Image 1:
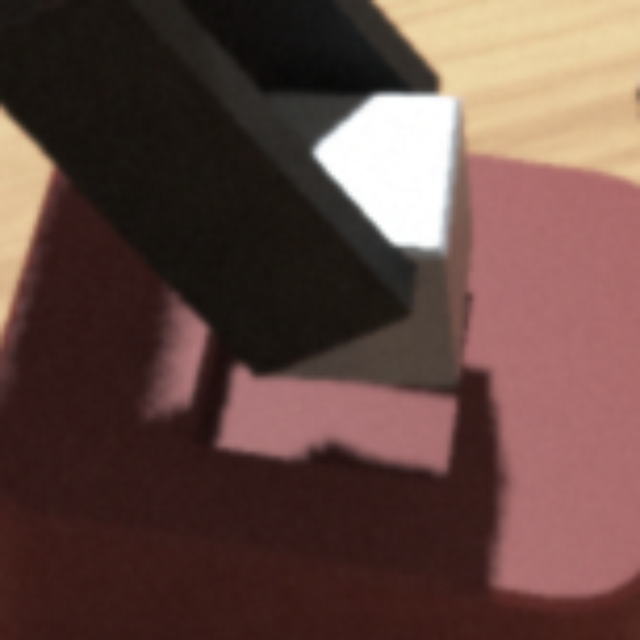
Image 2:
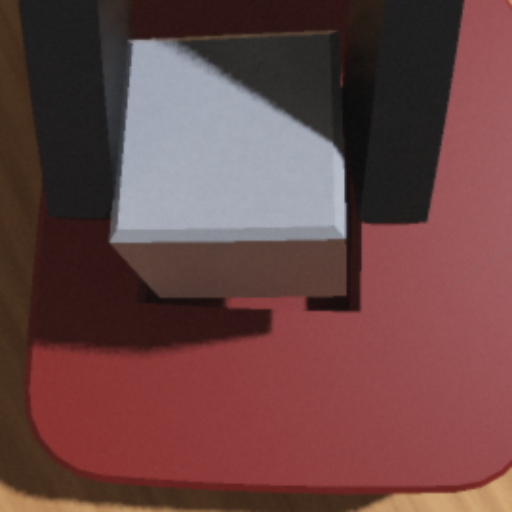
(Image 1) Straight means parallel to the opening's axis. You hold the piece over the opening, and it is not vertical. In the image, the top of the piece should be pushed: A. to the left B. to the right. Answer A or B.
B
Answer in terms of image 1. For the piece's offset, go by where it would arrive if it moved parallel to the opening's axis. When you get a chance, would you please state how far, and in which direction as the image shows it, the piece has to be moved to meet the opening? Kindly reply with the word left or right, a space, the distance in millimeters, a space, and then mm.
left 3.1 mm
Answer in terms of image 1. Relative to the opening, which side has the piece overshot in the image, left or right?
Right
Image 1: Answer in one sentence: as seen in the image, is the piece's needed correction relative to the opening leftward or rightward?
Its needed correction is leftward.
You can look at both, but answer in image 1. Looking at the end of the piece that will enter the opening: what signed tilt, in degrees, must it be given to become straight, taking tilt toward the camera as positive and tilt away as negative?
7°
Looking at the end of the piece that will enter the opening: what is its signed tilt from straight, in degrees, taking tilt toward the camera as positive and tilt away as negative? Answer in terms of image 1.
-7°
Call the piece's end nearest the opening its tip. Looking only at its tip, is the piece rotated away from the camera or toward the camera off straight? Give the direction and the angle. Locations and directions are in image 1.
Away from the camera, 7°
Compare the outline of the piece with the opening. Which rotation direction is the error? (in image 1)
Counterclockwise
